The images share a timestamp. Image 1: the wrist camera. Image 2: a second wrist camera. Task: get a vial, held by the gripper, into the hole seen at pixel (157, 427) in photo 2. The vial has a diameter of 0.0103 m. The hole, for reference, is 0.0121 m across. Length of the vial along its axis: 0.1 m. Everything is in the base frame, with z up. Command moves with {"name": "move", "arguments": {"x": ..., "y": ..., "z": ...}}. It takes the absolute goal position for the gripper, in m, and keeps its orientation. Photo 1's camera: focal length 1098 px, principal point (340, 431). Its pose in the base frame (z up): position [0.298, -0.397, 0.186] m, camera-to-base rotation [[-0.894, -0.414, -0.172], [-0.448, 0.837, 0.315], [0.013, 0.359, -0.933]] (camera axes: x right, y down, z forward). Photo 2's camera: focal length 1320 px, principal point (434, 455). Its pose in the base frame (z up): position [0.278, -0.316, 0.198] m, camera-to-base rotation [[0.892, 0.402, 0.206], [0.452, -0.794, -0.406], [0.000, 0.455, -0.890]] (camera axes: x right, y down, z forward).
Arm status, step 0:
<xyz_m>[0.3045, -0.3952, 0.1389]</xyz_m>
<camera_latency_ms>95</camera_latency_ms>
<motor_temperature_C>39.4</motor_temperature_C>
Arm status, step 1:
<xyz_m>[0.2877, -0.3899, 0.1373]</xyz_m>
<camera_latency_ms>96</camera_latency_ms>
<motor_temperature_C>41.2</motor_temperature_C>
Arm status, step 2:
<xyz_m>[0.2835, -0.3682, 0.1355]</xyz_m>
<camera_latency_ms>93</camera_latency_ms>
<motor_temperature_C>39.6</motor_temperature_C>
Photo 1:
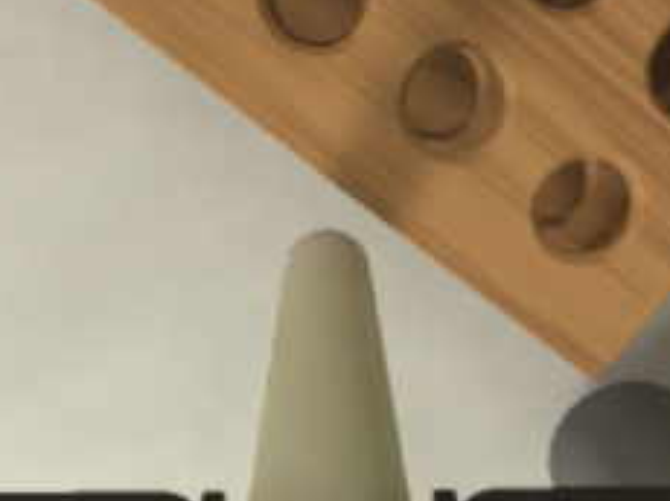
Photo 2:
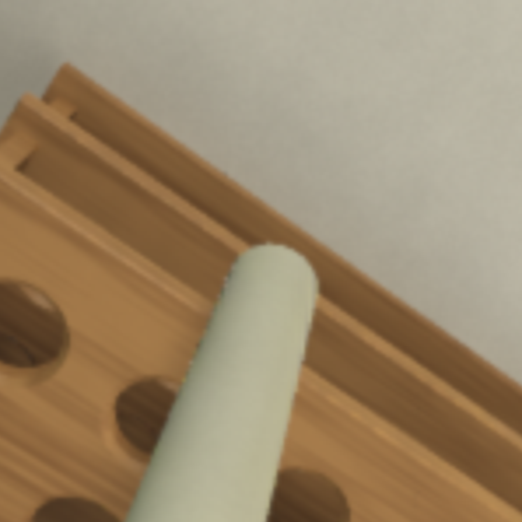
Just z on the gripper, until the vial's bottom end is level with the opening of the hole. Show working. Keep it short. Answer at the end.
Now at [0.2835, -0.3682, 0.1355]
Move by [0.0000, 0.0000, -0.0019]
x: 0.2835 + 0.0000 = 0.2835
y: -0.3682 + 0.0000 = -0.3682
z: 0.1355 - 0.0019 = 0.1336
Answer: {"name": "move", "arguments": {"x": 0.2835, "y": -0.3682, "z": 0.1336}}
